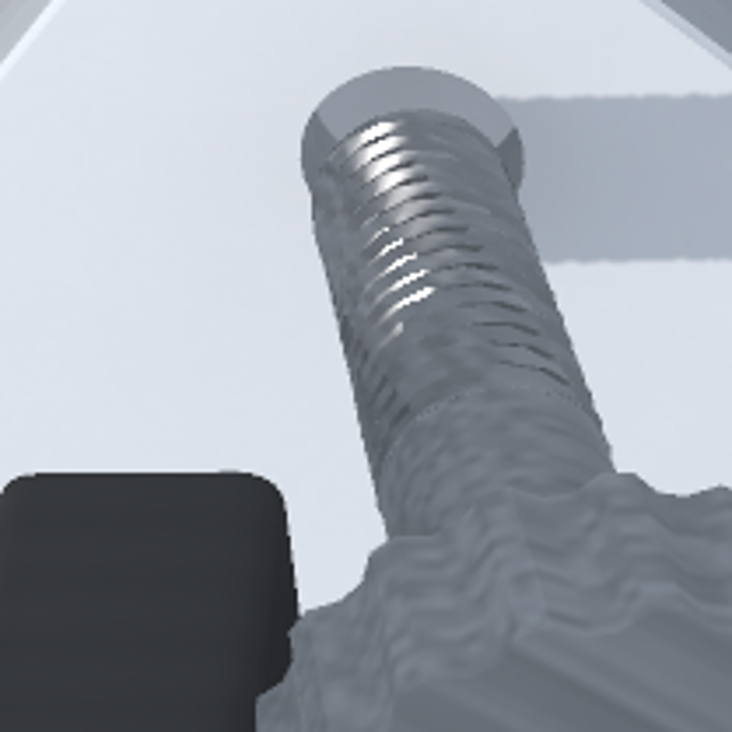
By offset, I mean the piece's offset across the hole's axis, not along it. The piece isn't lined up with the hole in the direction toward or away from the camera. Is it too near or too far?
Too far
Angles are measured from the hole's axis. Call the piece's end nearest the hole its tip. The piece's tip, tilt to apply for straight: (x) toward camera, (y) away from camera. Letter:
x
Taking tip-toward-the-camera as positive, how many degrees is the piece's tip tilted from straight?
-10 degrees
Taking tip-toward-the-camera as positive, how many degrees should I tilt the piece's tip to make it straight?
10 degrees
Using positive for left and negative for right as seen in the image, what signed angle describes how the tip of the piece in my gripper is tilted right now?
10°
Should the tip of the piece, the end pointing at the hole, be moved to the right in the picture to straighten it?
Yes
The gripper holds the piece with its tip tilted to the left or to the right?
The tip is tilted to the left.
